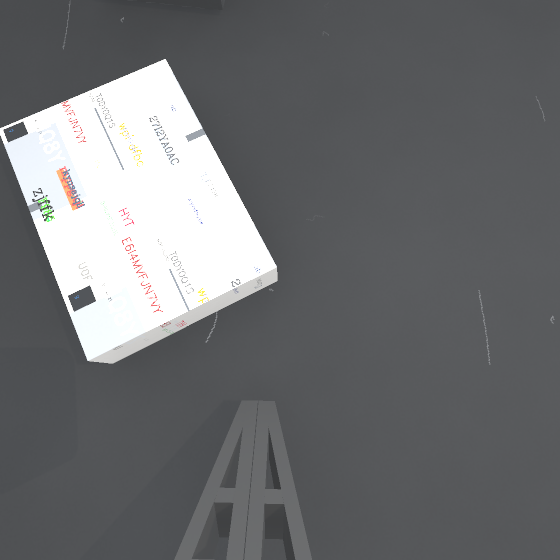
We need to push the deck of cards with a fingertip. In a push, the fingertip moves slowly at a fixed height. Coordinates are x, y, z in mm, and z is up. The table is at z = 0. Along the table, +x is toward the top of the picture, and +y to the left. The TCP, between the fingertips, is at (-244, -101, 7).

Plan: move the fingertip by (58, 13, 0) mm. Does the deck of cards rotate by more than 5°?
Yes.

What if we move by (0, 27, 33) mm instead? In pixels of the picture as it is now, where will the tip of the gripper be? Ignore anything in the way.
(126, 427)

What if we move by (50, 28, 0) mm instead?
(177, 255)
